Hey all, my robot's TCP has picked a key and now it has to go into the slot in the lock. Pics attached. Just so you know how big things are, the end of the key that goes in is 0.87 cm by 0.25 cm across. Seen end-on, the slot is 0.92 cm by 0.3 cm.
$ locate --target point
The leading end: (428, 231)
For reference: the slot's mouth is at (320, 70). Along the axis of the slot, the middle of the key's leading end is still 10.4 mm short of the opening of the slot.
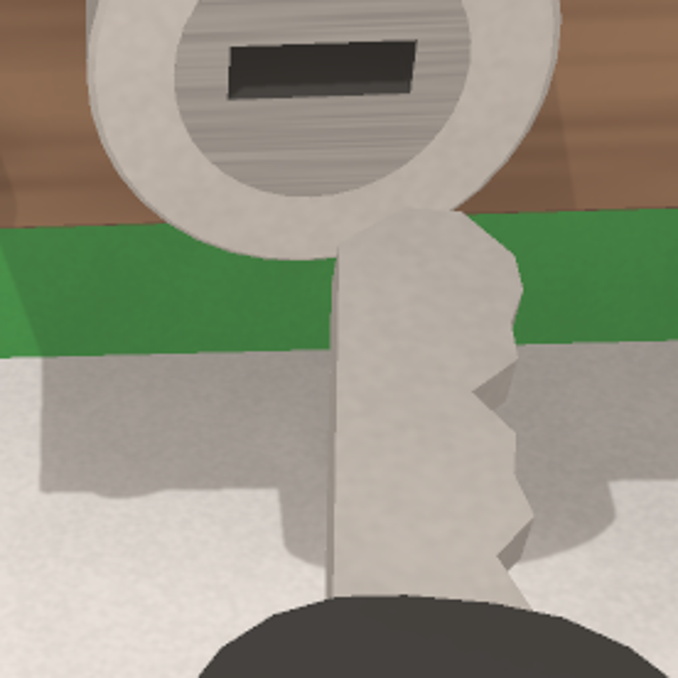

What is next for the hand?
Tilt the key's rear end 6° right, pivoting on its leading end. Turn it 3° counterclockwise, as seen from its rear end. Shift the key 4 mm left and 3 mm to the near side. Then push it straight in.
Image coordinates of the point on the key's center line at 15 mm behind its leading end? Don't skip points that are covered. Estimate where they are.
(435, 450)
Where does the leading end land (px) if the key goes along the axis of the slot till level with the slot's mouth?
(403, 110)
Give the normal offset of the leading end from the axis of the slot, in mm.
5
